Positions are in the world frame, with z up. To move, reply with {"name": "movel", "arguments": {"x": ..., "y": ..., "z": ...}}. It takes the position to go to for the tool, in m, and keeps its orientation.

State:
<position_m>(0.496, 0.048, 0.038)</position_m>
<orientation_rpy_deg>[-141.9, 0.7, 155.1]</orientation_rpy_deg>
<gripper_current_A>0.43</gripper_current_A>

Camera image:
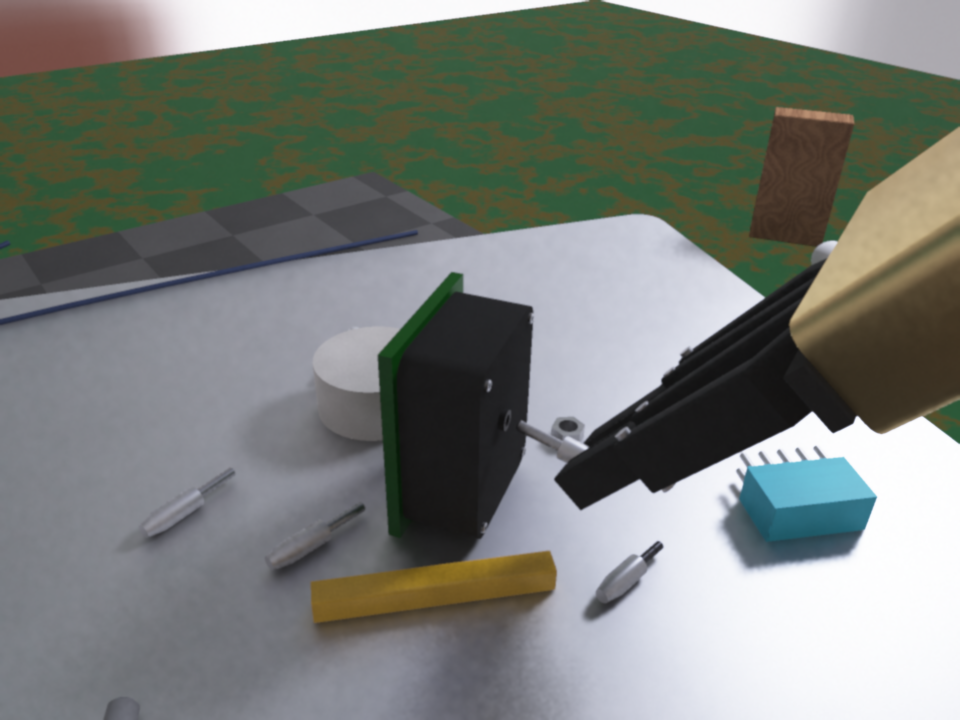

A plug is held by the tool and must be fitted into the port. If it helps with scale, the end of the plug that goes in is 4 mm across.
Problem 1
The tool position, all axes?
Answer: (0.496, 0.048, 0.038)

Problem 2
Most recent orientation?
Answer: [-141.9, 0.7, 155.1]

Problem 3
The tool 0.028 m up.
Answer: {"name": "movel", "arguments": {"x": 0.496, "y": 0.048, "z": 0.066}}
